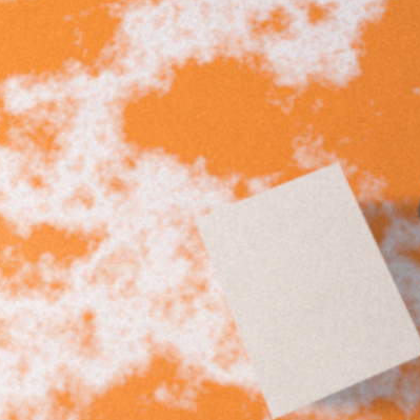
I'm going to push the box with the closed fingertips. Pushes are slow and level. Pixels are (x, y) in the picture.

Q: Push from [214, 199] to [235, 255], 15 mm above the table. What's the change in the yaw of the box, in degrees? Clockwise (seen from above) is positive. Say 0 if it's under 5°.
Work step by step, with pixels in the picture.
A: In the picture, it goes mostly down.
The center of mass is at [301, 292]. Projected to the push's height, it's at [298, 296].
The push's line passes left of the center of mass.
Pushing down, left of the center of mass, turns it counterclockwise.
Answer: -17
